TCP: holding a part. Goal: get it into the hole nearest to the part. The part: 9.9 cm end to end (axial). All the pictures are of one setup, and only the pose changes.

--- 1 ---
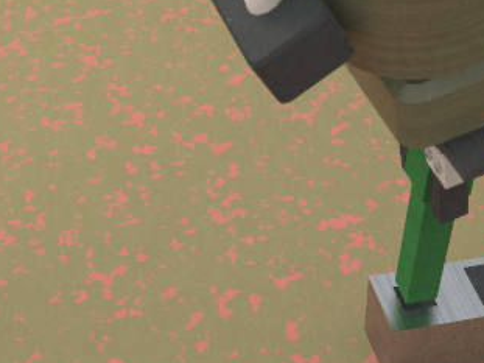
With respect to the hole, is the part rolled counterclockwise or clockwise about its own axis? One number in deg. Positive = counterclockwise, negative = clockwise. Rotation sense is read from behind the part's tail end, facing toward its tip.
2
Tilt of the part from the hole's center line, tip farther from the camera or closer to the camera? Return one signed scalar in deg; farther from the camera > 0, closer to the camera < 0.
3
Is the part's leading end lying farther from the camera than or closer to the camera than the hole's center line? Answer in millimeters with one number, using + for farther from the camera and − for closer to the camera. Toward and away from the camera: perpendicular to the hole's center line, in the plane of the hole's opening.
0.0
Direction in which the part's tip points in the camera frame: [-0.02, 0.69, 0.72]

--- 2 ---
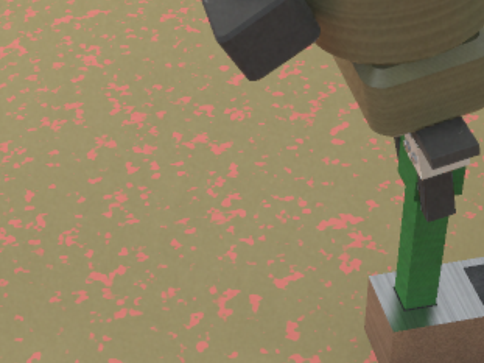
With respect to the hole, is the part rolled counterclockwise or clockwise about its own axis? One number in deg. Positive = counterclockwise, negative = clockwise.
0
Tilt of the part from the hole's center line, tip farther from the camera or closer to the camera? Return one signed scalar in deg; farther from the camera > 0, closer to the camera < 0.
0
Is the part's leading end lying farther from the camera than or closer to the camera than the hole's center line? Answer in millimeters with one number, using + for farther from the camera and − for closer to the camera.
0.0
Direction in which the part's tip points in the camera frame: [0.02, 0.74, 0.68]

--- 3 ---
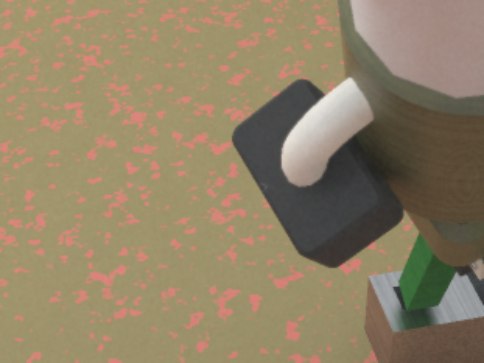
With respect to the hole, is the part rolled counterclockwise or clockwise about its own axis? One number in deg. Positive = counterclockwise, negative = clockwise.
-1
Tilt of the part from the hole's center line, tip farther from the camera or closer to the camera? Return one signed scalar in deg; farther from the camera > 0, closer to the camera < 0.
20
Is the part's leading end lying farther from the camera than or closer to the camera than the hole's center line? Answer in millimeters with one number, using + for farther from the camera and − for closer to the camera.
-3.8
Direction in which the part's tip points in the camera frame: [-0.06, 0.44, 0.89]

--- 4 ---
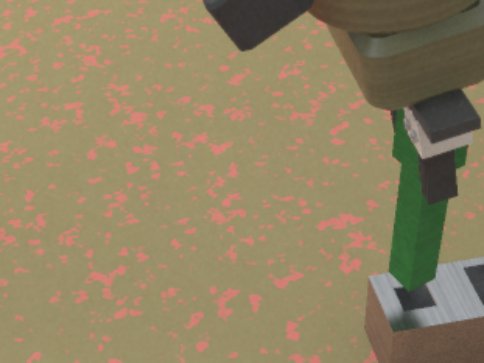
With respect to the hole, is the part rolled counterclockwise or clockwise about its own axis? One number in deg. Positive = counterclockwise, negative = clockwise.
20
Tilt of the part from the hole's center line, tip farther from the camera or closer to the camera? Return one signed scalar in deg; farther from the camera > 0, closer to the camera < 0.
2
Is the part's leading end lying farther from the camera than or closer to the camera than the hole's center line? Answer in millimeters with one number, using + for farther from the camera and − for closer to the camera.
-2.9
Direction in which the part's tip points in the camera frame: [0.00, 0.71, 0.70]

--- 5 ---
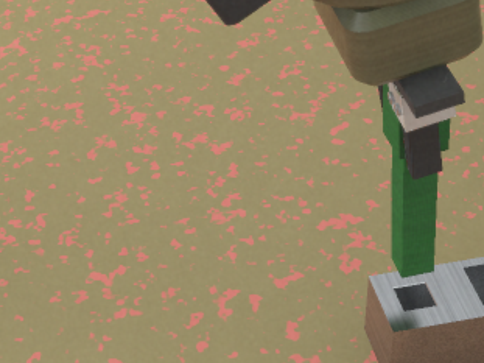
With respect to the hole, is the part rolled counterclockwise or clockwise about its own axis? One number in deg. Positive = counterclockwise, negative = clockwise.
0
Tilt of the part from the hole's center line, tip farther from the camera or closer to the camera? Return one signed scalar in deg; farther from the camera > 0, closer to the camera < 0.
-2
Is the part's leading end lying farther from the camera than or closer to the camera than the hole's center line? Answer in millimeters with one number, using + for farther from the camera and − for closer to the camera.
-1.0
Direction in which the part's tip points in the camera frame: [0.08, 0.77, 0.64]

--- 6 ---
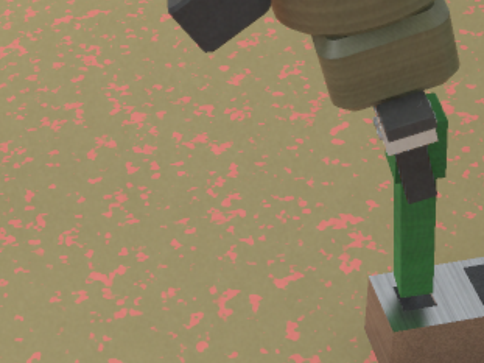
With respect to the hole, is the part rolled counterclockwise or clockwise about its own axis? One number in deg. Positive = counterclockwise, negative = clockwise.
-7
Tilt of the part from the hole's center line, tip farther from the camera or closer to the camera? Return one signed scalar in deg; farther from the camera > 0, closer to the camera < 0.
-2
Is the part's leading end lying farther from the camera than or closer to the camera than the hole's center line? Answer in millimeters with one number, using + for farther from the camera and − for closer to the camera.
-0.8
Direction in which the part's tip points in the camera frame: [0.09, 0.76, 0.64]

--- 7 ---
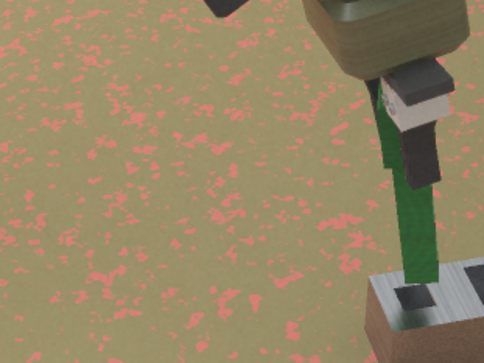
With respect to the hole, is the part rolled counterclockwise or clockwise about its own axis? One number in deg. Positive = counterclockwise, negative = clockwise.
-19
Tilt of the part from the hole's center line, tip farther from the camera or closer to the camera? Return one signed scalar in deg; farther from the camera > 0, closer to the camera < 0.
-1
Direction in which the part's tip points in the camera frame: [0.18, 0.76, 0.63]

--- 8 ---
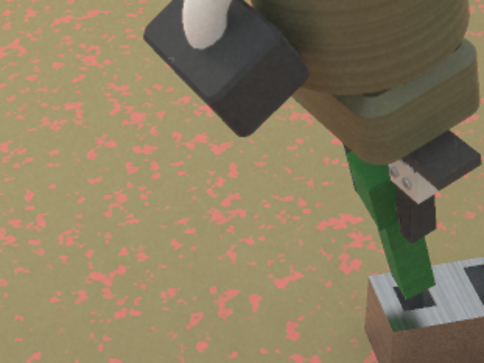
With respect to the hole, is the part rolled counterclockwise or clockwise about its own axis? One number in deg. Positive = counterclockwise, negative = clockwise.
7
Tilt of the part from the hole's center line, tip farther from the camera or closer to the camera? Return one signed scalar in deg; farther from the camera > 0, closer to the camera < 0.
19
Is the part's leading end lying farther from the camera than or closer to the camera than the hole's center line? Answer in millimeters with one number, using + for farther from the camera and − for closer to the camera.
-3.0
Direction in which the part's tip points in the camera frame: [0.25, 0.50, 0.83]
